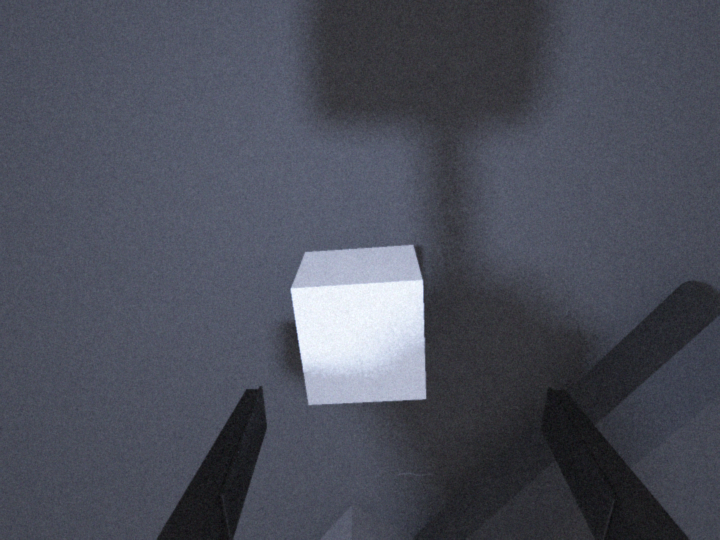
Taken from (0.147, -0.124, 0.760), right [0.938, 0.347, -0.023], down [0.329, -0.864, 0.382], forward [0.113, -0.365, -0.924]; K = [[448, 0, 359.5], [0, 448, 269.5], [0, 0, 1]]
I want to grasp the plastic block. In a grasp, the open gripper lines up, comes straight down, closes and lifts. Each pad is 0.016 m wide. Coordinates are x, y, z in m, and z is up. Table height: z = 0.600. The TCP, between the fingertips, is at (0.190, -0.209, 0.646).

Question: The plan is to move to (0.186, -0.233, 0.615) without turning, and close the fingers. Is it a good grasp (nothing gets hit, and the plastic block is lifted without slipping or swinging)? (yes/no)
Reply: no

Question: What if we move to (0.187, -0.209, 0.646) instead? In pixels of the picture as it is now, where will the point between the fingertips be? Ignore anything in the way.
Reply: (395, 405)

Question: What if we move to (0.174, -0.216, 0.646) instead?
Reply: (350, 409)

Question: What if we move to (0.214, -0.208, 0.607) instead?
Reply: (452, 361)
